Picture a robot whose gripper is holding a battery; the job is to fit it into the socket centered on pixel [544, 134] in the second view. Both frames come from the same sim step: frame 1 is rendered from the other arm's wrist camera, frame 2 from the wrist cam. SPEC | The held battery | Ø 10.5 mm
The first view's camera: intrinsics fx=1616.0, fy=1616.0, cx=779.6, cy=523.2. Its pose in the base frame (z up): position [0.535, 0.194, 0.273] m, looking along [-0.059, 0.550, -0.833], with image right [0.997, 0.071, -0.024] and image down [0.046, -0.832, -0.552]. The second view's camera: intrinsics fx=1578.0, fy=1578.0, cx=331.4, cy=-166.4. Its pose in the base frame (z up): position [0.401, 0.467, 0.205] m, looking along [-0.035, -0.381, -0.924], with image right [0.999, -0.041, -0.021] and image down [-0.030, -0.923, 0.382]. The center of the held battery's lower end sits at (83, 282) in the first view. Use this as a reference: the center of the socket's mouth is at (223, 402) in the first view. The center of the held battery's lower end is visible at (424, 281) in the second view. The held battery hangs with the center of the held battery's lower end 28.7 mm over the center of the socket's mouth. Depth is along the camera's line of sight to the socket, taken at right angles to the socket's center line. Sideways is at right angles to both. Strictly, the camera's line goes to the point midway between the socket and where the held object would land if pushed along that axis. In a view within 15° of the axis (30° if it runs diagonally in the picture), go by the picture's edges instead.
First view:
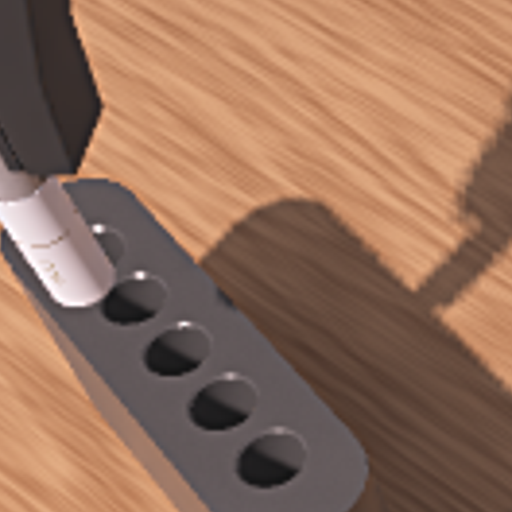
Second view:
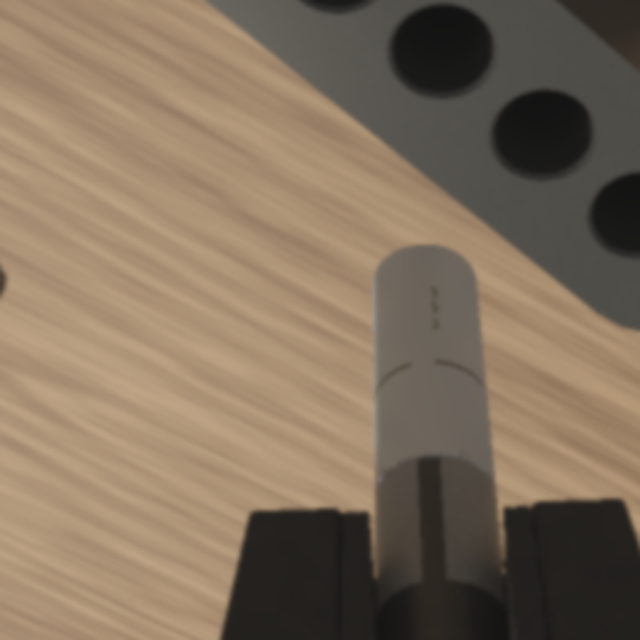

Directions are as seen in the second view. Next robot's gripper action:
Tilt the battery's tail end 5° towards the camera, pivoting on its leading end. Move the battery 15 mm right and 3 mm away from the camera. Then push it straight in.
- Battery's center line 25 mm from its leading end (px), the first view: (16, 181)
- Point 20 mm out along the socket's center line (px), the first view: (186, 329)
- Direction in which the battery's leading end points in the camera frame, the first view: [0.03, 0.48, 0.88]
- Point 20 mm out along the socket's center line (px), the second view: (563, 240)
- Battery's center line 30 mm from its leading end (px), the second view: (437, 536)
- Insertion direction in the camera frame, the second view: [0.02, -0.38, 0.92]
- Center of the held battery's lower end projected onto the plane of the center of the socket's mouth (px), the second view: (416, 123)
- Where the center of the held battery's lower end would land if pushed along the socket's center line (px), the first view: (144, 390)

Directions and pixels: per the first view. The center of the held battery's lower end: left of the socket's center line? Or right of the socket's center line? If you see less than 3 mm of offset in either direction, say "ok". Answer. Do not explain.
Left
